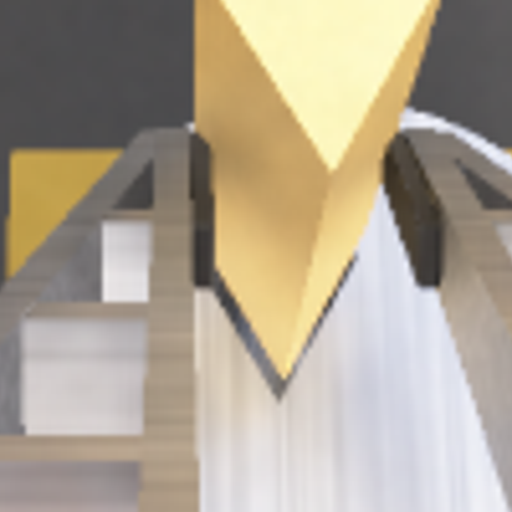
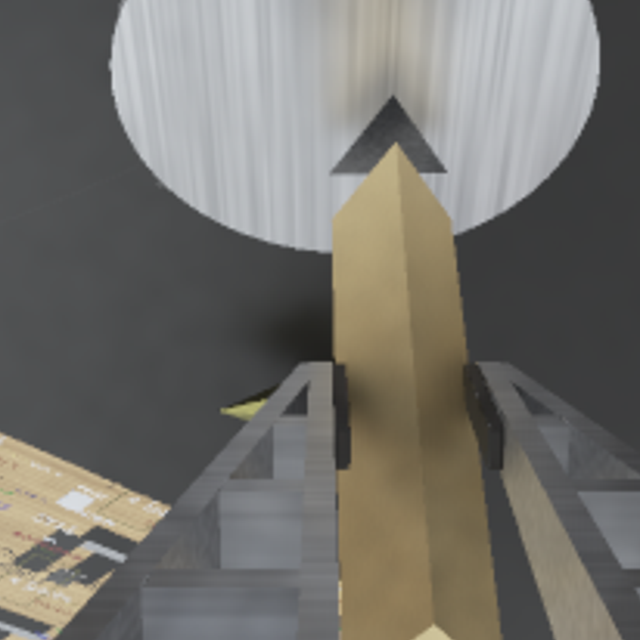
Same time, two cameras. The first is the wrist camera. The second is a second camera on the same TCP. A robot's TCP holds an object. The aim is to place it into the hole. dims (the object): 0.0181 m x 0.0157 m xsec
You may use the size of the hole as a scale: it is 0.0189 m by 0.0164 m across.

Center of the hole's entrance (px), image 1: [276, 302]
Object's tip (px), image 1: [281, 279]
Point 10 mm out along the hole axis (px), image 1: [281, 280]
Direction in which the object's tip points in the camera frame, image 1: [0.01, 0.42, 0.91]
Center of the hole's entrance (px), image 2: [390, 148]
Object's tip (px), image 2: [392, 194]
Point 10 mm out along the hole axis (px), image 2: [393, 193]
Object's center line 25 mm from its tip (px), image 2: [402, 324]
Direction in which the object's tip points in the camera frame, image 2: [-0.01, -0.72, 0.70]
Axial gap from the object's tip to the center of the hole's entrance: 10 mm
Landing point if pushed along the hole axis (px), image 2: [390, 148]
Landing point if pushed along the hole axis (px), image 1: [276, 301]
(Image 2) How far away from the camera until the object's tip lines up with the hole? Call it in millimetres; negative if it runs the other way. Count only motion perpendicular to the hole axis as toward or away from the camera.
0
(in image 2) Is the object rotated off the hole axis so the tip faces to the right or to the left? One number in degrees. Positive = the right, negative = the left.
-1
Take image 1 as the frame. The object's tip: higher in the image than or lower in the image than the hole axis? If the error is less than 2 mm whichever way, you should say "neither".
neither
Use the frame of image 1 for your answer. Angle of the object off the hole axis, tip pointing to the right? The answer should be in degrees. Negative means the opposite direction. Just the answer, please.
+1
